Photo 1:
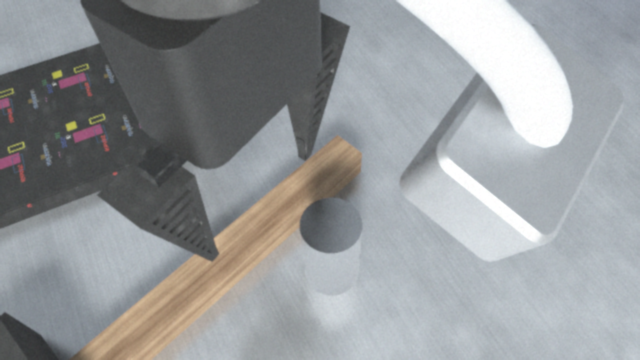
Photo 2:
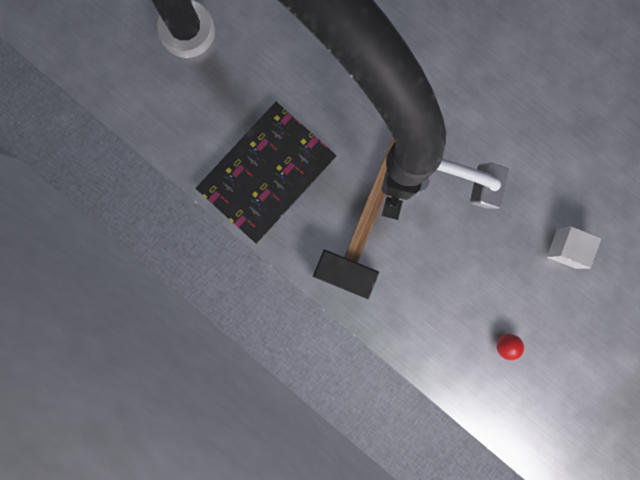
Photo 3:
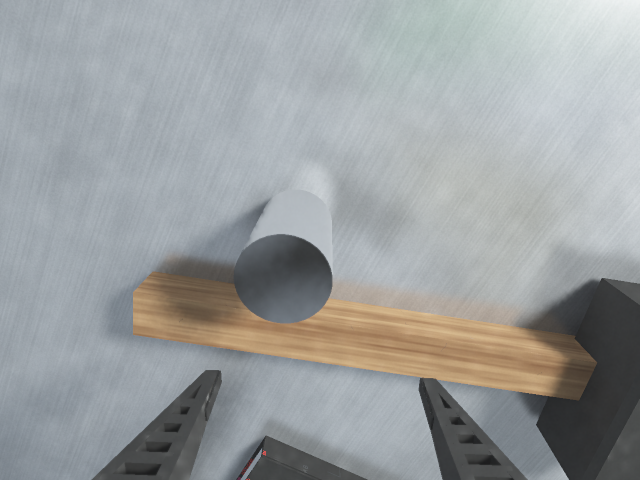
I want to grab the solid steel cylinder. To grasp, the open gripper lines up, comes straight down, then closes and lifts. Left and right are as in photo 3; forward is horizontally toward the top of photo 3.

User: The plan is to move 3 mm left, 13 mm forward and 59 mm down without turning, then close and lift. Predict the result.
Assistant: A finger catches its edge, and pushes it aside.

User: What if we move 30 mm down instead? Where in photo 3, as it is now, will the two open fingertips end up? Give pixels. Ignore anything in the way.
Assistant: [239, 328] and [404, 334]

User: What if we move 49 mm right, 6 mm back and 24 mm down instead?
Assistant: [355, 350] and [526, 356]

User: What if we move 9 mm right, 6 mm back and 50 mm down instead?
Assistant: [268, 315] and [416, 321]
